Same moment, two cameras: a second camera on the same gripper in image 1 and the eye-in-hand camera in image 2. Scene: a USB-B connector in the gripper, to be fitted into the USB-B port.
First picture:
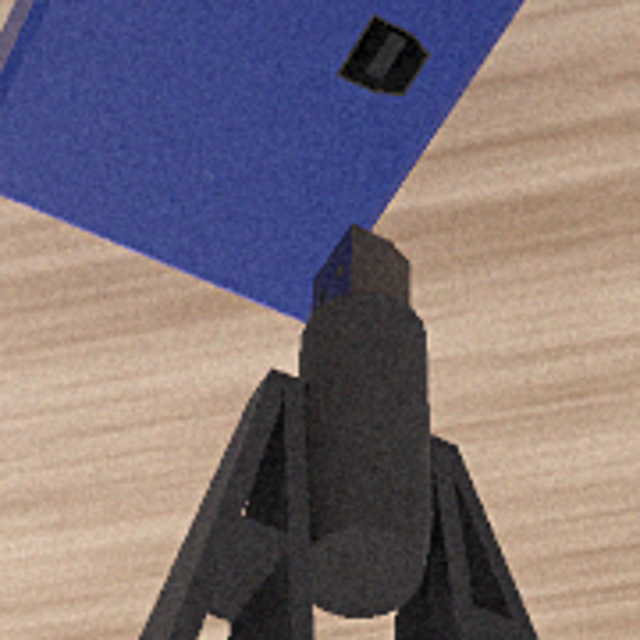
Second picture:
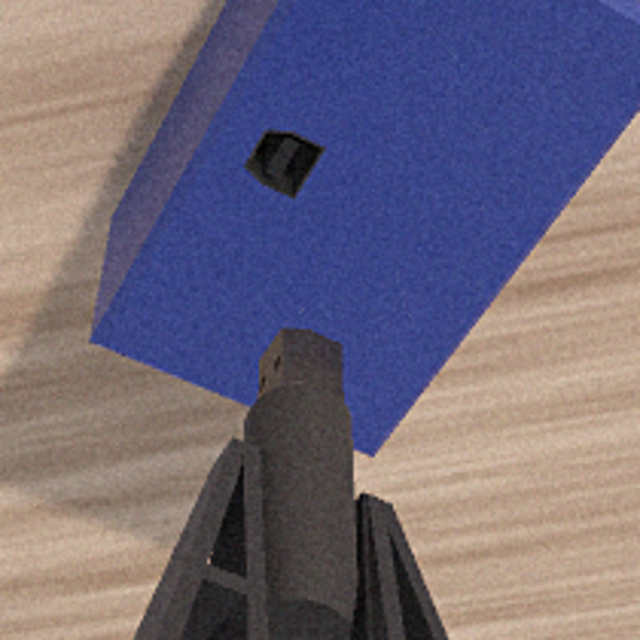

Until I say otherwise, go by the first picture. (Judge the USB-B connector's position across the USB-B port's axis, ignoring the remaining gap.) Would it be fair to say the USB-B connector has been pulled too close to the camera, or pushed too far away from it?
pulled

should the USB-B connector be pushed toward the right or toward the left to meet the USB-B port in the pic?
toward the right

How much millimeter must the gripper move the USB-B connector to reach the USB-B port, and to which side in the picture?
2.4 mm to the right

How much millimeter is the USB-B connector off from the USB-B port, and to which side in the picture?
2.4 mm to the left
